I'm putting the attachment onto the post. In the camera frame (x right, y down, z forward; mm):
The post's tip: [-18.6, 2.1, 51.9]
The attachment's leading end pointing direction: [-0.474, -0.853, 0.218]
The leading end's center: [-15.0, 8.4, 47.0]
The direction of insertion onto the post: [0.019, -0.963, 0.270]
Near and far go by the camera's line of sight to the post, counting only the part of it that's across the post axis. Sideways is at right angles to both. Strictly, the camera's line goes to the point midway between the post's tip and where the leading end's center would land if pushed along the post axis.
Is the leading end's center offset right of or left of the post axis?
Right
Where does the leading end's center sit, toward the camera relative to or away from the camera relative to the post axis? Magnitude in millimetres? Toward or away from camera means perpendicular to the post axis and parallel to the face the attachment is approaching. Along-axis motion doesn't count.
Toward, 4.1 mm
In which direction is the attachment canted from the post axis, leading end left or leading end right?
Left
